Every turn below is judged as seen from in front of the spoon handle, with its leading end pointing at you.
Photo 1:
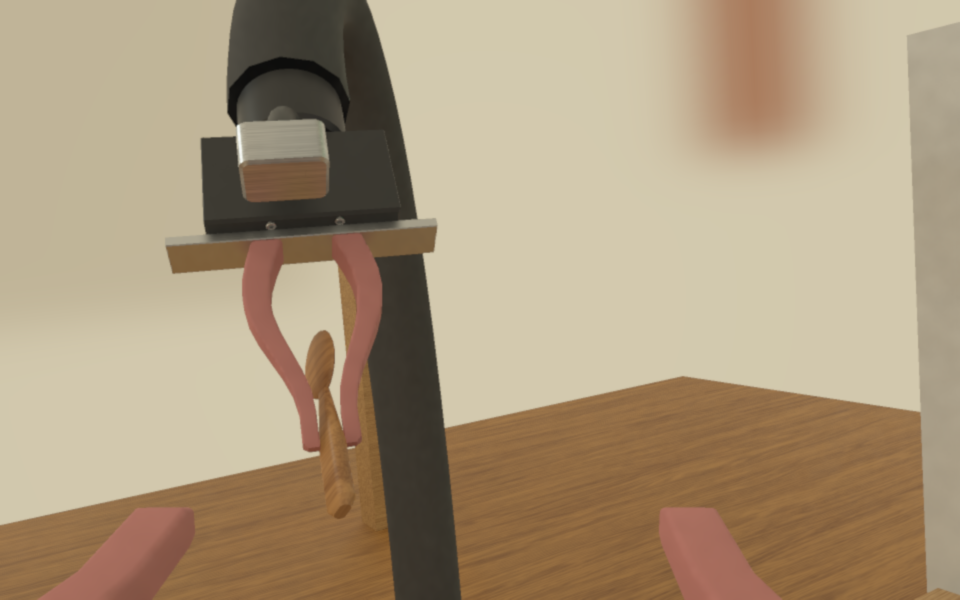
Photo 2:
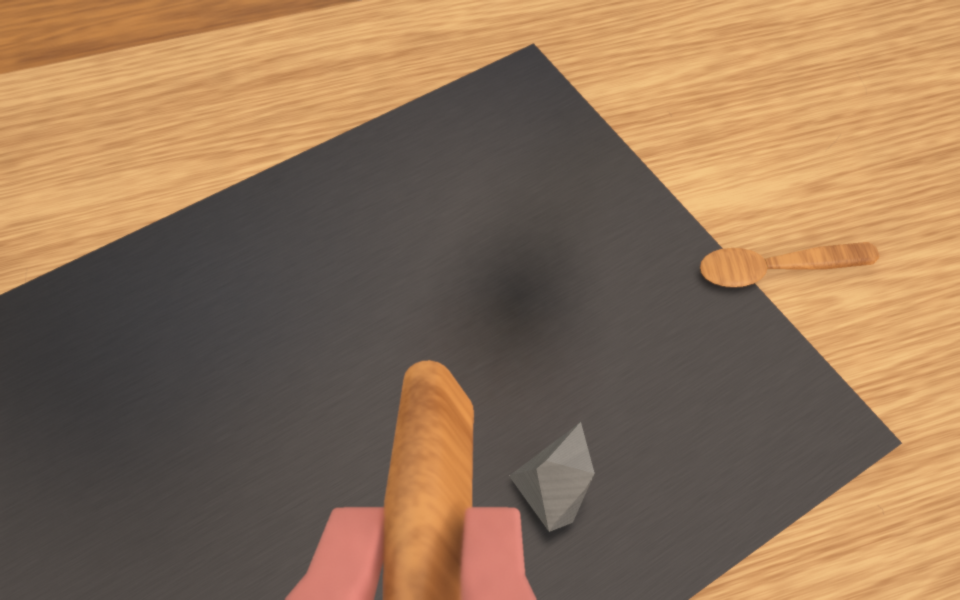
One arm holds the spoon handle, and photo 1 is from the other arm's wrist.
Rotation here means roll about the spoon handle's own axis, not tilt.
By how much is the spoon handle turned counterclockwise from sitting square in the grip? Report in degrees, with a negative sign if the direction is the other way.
-30
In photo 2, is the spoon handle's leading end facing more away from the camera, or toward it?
Away
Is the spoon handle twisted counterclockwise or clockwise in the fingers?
Clockwise
